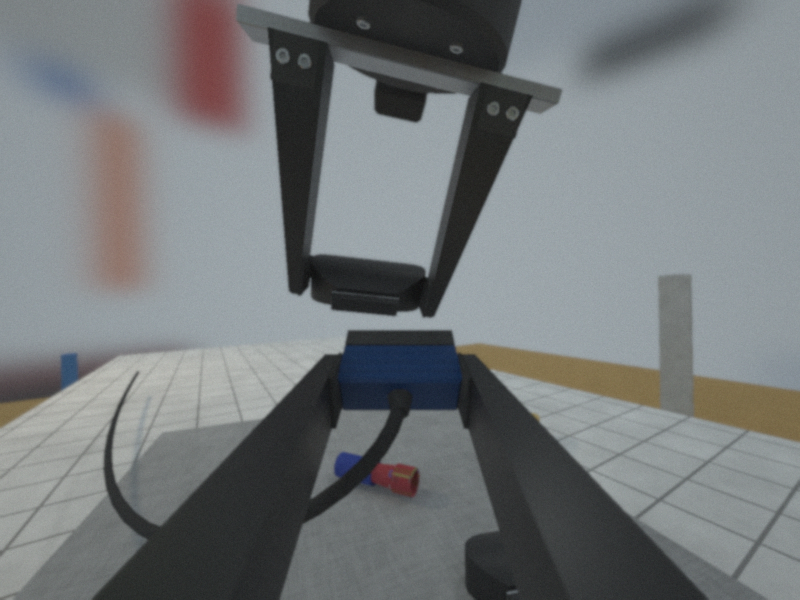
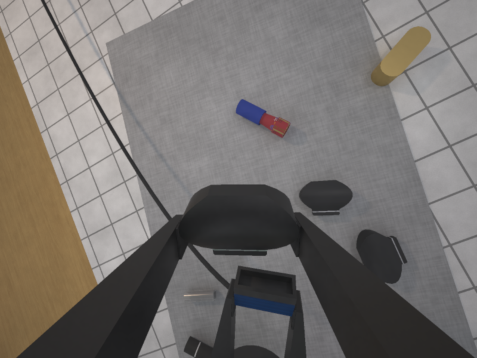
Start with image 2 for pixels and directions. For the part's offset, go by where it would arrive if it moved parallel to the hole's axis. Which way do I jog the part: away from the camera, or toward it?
toward

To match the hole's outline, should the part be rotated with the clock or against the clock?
with

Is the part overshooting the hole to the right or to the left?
left

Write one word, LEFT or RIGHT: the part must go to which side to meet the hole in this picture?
RIGHT

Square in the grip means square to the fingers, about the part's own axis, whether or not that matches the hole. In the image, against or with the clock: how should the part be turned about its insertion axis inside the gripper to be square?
against the clock

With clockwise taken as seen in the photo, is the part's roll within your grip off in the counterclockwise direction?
No

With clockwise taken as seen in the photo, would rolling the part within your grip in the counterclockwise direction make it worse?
No

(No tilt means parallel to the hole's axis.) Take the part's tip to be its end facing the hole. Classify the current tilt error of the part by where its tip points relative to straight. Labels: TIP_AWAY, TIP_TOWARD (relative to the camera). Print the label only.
TIP_TOWARD

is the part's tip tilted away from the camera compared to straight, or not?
no

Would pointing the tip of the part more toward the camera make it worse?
Yes
